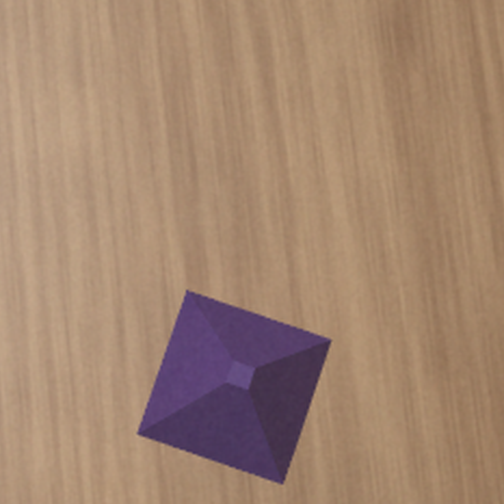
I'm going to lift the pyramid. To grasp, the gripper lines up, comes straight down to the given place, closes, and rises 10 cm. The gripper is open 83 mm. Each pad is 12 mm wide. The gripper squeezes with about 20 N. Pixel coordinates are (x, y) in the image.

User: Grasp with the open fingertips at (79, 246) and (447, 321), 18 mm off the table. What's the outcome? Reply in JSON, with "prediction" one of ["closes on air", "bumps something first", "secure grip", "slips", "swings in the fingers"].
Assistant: {"prediction": "closes on air"}
